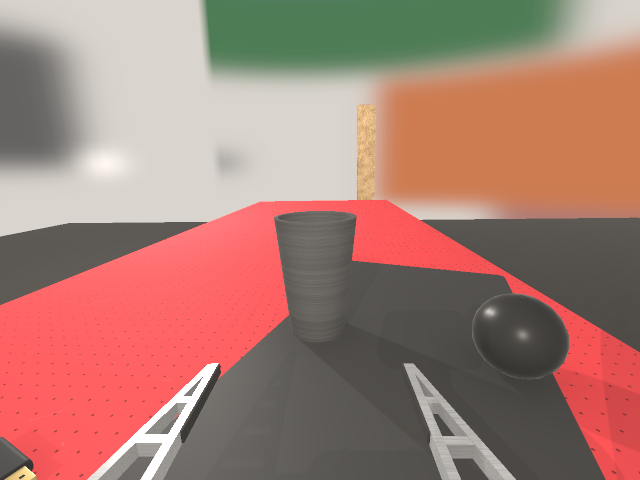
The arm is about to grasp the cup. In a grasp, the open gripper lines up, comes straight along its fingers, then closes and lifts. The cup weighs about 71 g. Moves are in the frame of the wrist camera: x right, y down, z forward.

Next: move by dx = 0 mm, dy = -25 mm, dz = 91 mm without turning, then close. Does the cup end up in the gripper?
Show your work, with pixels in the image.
Open fingertips: (258, 289) and (370, 288)
Their height above the table: 57 mm
Way in: clear.
Between the pads: nothing. They close 9 mm short of it.
Answer: No
